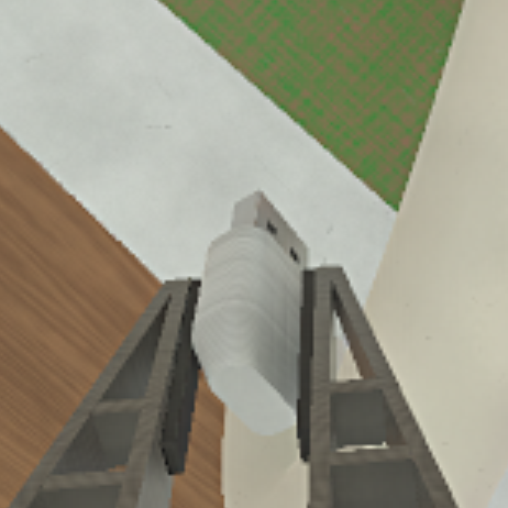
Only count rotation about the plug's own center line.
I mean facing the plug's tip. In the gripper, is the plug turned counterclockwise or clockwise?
Clockwise
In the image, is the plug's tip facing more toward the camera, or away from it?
Away
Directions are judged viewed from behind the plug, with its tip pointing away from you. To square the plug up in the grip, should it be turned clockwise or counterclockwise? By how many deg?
28° clockwise
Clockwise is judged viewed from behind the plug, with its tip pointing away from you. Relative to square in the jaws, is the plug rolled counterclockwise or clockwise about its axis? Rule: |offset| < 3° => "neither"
Counterclockwise
